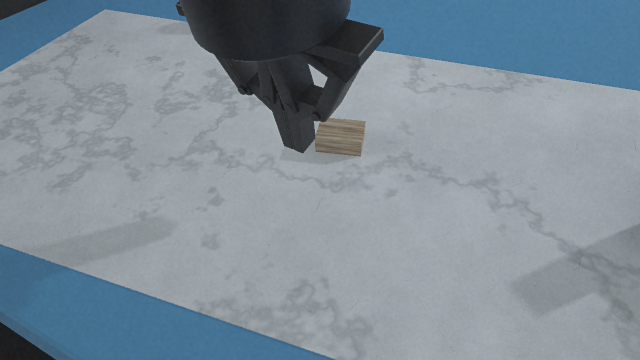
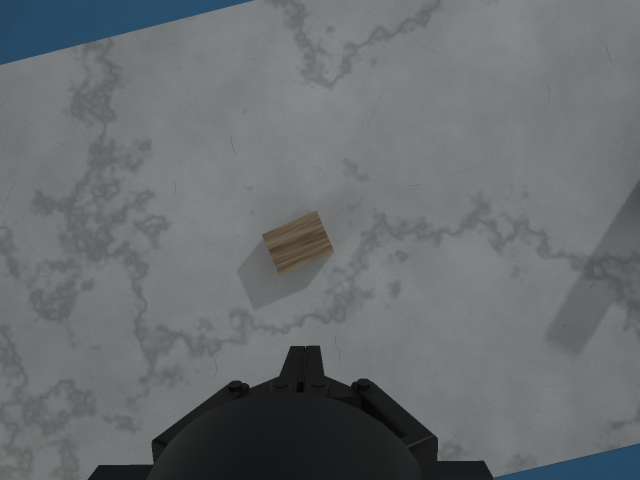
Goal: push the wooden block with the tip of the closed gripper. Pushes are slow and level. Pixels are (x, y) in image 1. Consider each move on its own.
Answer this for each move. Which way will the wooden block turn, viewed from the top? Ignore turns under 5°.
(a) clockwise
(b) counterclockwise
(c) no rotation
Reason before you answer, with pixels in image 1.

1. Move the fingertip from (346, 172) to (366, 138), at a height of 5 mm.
Center of mass: (340, 136)
Looking along the push, its line passes 15 mm right of the center of mass.
Pushing on the right turns it counterclockwise.
Answer: b

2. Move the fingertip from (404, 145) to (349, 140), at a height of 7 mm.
Center of mass: (340, 136)
Looking along the push, its line passes 5 mm left of the center of mass.
Pushing on the left turns it clockwise.
Answer: a

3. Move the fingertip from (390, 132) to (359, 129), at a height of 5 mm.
Center of mass: (340, 136)
Looking along the push, its line passes 10 mm right of the center of mass.
Pushing on the right turns it counterclockwise.
Answer: b
